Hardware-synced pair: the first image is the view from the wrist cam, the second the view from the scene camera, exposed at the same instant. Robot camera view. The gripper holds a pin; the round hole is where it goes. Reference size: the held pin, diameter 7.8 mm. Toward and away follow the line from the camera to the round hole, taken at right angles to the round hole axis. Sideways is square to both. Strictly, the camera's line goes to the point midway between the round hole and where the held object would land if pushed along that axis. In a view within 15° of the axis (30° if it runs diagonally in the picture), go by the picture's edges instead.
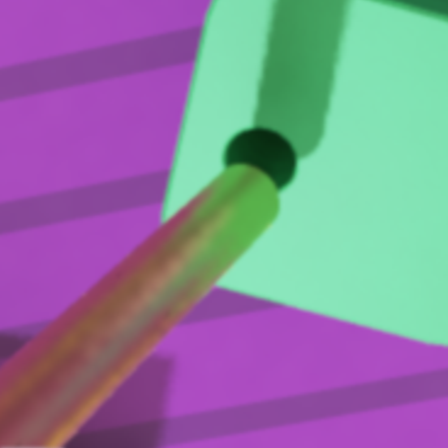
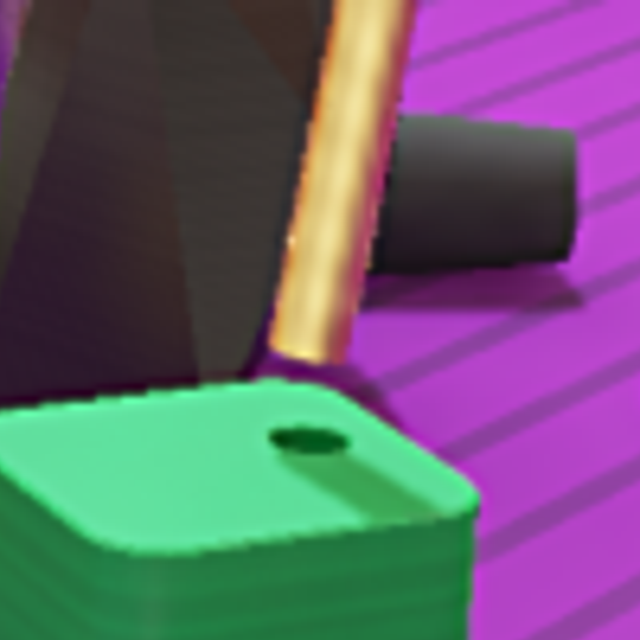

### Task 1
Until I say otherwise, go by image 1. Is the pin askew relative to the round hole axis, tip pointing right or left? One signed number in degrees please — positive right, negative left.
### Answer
10
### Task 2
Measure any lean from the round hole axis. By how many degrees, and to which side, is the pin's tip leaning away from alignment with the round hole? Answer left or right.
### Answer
10 degrees, right
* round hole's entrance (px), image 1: [260, 161]
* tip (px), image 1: [246, 198]
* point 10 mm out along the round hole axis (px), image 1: [236, 202]
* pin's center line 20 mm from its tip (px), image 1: [146, 294]
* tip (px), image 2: [308, 351]
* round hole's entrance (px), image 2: [309, 438]
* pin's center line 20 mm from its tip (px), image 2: [350, 139]
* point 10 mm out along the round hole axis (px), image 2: [314, 337]
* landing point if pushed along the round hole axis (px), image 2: [303, 439]
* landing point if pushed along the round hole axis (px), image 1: [265, 163]
